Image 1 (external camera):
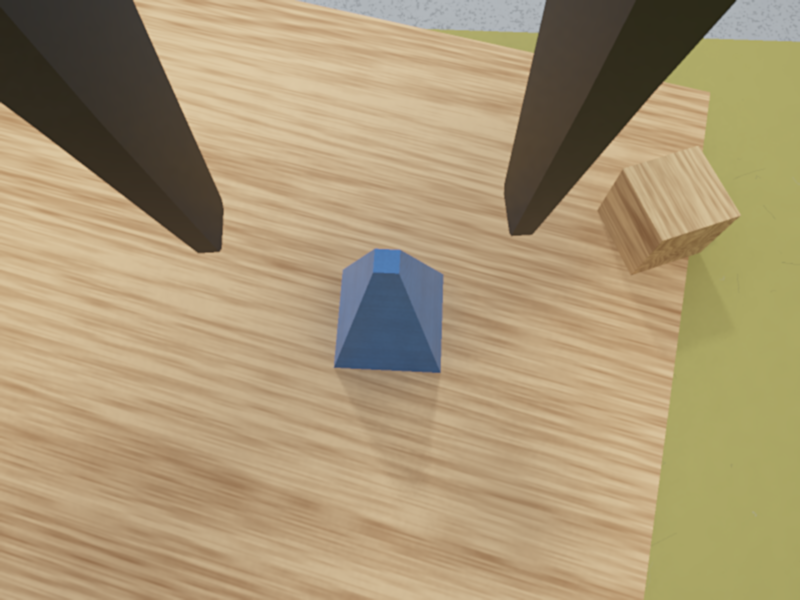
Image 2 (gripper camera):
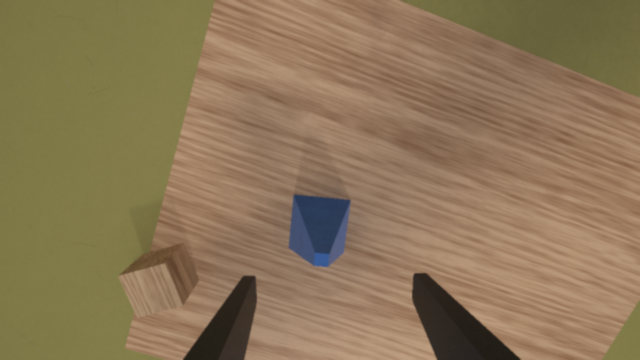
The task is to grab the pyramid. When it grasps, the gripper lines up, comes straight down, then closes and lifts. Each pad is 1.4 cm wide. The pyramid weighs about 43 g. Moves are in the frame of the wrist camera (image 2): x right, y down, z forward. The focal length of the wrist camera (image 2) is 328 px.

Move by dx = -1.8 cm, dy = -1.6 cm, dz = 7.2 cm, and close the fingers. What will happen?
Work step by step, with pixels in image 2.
Open fingertips: [250, 230] and [356, 228]
Their height above the table: 3.1 cm
Way in: clear.
The fingers overlap it by 2.9 cm from their tips.
Width at the pads: 2.5 cm
Once gripped, the pads press on it about 15° from head-on.
Weight: about 43 g
Center of mass: [319, 233], 0.7 cm horizontally from the middle of where it's gripped
The pads can hold that.
Answer: It's held firmly, and lifts cleanly.

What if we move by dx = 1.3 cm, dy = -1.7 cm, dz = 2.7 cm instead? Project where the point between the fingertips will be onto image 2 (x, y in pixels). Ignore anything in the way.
[357, 239]

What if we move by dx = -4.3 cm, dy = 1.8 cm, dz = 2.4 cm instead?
[253, 306]
